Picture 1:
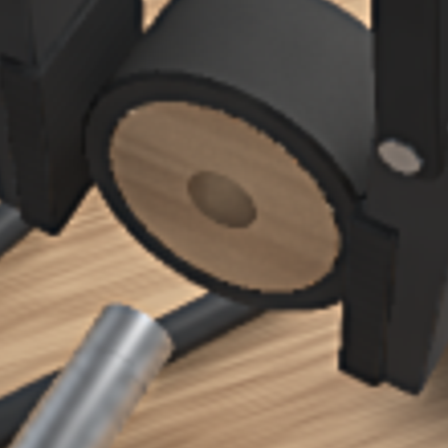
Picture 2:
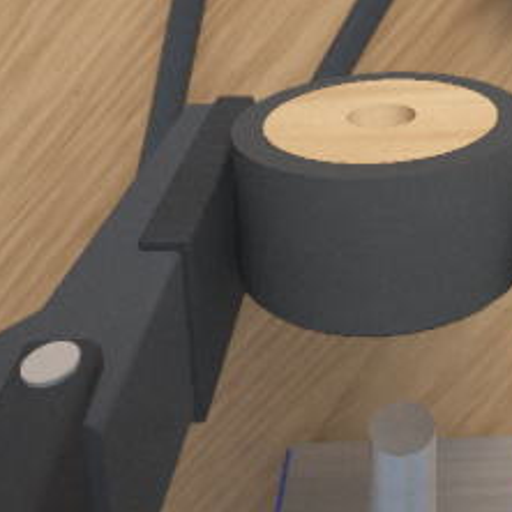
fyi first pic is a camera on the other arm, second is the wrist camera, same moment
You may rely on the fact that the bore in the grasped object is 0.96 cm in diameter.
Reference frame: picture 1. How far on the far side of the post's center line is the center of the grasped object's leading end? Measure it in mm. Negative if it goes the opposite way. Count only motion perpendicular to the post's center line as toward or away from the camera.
5.7
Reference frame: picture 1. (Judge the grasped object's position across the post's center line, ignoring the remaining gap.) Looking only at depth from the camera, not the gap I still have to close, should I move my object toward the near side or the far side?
Toward the near side.
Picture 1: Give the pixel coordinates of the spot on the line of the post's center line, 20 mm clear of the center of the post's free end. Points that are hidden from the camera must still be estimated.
(220, 204)
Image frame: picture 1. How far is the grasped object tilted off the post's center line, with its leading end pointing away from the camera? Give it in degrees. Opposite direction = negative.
-5
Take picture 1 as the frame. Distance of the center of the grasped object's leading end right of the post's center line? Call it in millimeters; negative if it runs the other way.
-0.1
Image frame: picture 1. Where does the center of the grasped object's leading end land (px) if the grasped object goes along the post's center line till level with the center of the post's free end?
(124, 348)
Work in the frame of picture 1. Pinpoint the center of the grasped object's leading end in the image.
(221, 200)
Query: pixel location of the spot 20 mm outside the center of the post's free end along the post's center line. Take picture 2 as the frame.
(399, 299)
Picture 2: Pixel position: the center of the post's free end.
(401, 427)
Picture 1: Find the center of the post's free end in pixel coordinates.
(137, 330)
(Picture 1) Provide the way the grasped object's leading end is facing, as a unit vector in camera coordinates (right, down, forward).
[-0.45, 0.63, -0.63]
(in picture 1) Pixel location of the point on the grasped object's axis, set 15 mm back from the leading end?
(275, 120)
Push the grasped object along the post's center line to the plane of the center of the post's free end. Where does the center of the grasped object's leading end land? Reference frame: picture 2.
(389, 397)
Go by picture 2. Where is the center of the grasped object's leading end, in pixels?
(386, 250)
